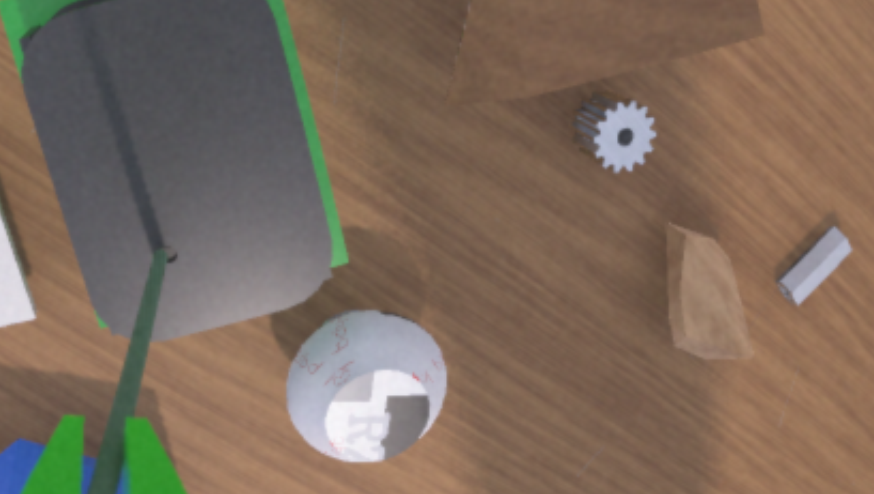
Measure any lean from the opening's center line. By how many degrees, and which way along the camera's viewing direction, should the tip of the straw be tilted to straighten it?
7° toward the camera
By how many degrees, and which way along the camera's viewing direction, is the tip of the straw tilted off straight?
7° away from the camera
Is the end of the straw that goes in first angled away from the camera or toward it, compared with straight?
away
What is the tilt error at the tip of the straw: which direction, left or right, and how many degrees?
Right, 3°
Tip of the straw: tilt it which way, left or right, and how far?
3° to the left
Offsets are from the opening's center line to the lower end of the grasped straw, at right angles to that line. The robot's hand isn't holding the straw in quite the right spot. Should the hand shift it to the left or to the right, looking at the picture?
It should shift it to the right.
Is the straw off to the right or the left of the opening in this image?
The left
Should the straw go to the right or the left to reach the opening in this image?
The right
